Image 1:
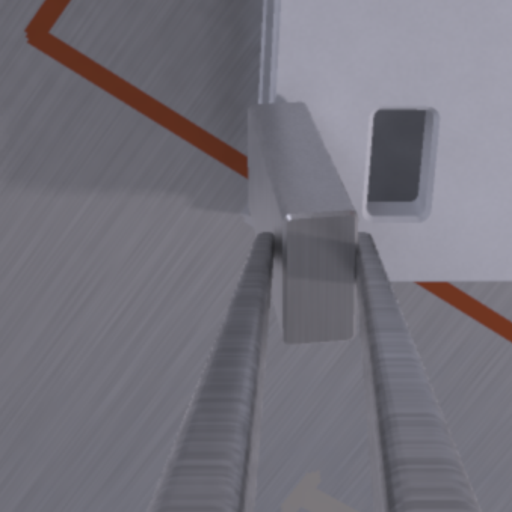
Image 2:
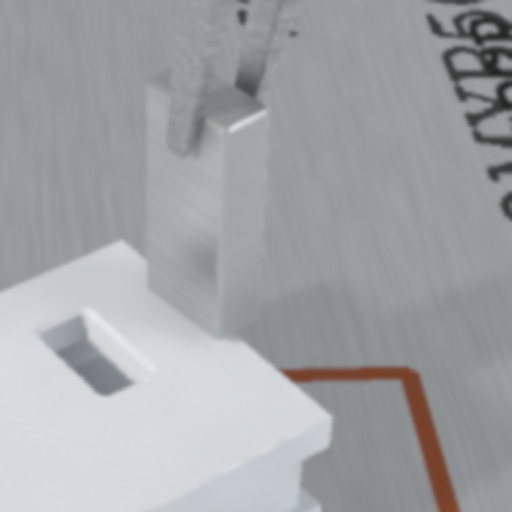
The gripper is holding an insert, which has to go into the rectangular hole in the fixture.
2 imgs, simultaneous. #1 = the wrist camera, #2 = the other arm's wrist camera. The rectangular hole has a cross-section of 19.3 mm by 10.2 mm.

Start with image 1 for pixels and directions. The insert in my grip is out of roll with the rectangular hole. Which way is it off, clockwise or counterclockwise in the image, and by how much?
Counterclockwise, by 3°.
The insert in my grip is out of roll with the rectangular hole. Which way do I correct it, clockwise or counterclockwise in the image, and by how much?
Clockwise, by 3°.
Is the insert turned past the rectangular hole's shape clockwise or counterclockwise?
counterclockwise
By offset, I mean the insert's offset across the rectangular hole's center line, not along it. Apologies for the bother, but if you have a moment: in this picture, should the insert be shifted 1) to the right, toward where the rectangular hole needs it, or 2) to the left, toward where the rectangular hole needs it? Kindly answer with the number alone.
1
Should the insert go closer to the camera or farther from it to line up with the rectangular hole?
Farther
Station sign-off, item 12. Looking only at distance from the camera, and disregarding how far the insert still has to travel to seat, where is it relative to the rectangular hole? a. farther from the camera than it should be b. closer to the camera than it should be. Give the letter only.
b
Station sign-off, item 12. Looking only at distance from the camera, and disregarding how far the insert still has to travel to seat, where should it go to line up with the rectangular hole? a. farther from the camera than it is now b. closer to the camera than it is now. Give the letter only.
a
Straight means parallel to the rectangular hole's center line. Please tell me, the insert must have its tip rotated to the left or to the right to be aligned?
To the right.
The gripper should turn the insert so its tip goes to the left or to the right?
So the tip goes to the right.
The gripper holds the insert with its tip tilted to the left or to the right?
The tip is tilted to the left.
